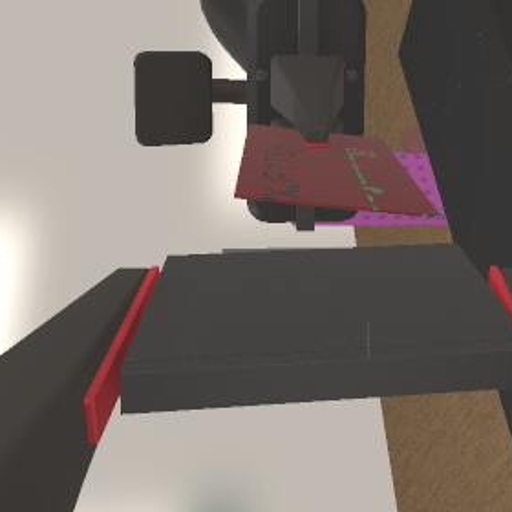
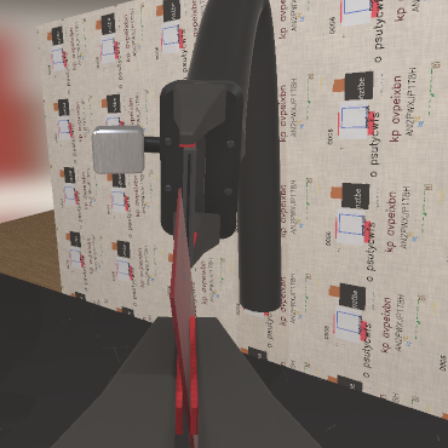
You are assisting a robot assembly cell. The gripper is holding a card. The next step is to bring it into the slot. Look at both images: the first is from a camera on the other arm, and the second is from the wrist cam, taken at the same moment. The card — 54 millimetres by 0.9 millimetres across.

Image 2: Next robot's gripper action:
Twist the card 8 degrees clockwise, as seen from its back end. Move the card 0.7 mm right and 8.2 mm closer to the camera. Then slide it straight in.
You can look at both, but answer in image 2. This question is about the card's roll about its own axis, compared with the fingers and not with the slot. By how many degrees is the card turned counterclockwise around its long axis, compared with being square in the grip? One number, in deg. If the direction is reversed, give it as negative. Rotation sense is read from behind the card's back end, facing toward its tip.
7
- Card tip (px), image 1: (339, 207)
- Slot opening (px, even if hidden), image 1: (315, 263)
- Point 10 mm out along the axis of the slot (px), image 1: (312, 243)
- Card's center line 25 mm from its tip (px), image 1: (330, 178)
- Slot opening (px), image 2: (188, 209)
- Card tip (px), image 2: (187, 249)
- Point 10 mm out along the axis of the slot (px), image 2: (188, 215)
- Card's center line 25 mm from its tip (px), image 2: (187, 277)
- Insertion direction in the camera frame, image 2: [0.01, -0.23, 0.97]
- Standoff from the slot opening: 31.0 mm
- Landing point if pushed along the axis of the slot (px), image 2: (187, 225)
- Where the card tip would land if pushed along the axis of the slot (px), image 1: (355, 259)
